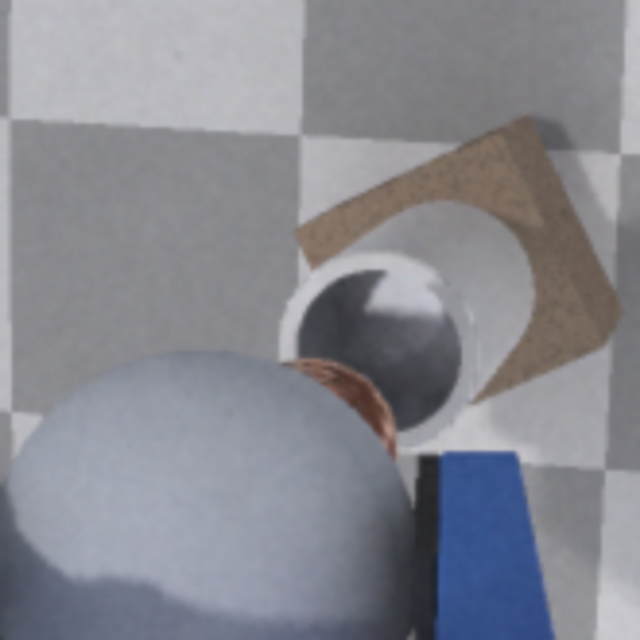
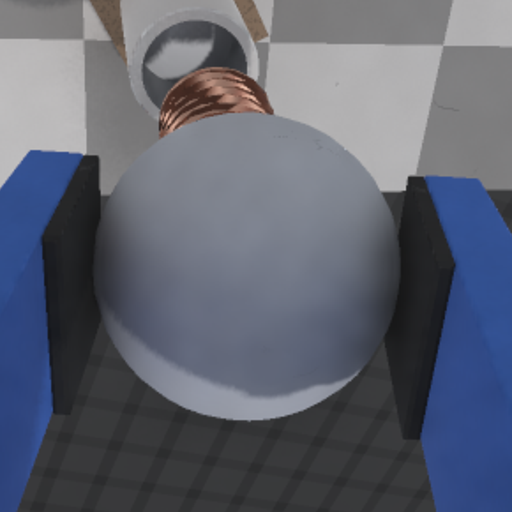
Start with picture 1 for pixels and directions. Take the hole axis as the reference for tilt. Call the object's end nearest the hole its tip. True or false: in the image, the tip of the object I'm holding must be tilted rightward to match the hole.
True

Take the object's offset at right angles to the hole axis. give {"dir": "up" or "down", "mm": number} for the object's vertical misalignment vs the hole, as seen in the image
{"dir": "down", "mm": 2.9}
